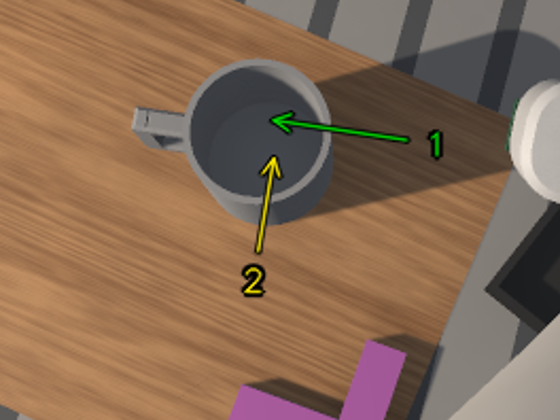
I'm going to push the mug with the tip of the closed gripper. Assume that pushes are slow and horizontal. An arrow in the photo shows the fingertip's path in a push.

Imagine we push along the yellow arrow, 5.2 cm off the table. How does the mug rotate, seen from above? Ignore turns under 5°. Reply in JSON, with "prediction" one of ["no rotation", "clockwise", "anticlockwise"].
{"prediction": "anticlockwise"}
